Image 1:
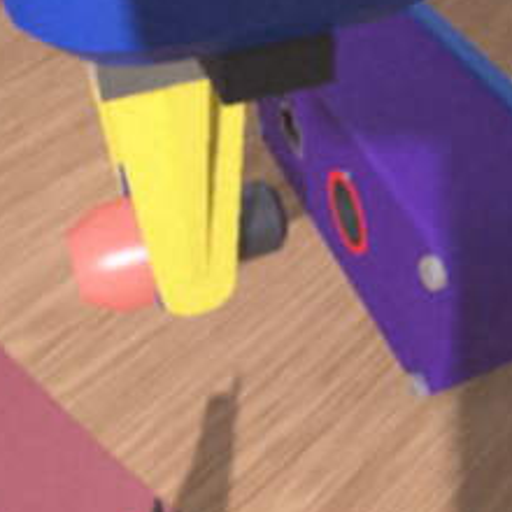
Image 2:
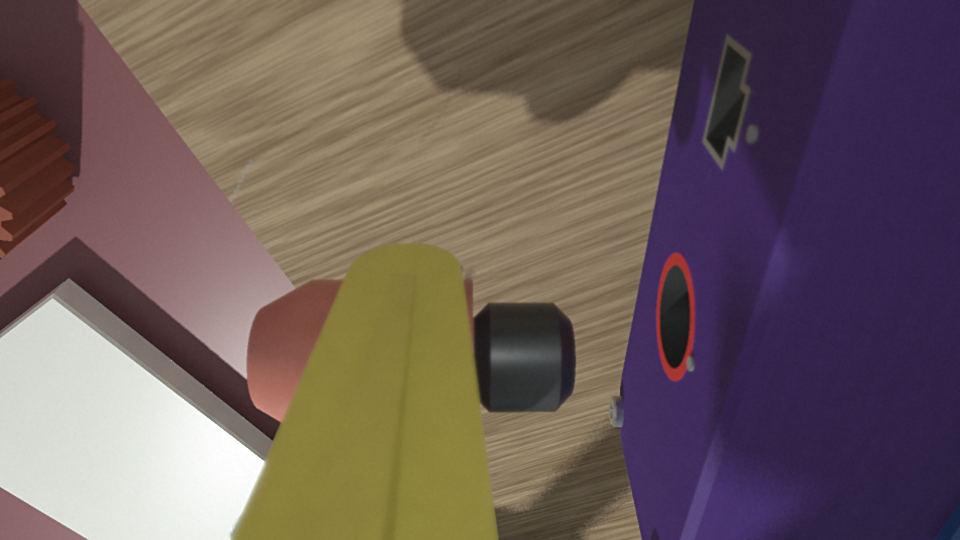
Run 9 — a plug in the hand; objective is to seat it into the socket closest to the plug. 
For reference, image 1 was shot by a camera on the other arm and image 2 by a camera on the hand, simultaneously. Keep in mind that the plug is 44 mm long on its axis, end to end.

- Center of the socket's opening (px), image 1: (346, 212)
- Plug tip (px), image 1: (278, 212)
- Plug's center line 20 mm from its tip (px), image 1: (187, 237)
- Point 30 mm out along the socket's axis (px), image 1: (218, 251)
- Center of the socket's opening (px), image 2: (674, 316)
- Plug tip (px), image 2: (569, 356)
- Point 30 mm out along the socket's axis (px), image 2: (478, 310)
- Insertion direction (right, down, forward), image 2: [1.00, 0.03, -0.01]
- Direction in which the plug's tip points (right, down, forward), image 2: [1.00, 0.00, 0.02]
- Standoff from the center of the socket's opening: 16.6 mm
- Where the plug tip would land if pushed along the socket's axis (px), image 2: (684, 360)
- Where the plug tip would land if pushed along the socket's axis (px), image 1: (350, 191)
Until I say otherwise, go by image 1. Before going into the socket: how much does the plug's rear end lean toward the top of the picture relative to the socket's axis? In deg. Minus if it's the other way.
+1.3
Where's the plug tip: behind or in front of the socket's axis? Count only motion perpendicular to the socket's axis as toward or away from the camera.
In front
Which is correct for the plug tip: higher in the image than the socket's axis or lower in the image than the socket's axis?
Higher
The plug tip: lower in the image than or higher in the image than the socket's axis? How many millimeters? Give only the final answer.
Higher, 4.2 mm
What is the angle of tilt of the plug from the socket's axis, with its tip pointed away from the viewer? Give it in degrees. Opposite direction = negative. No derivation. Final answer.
+2.0
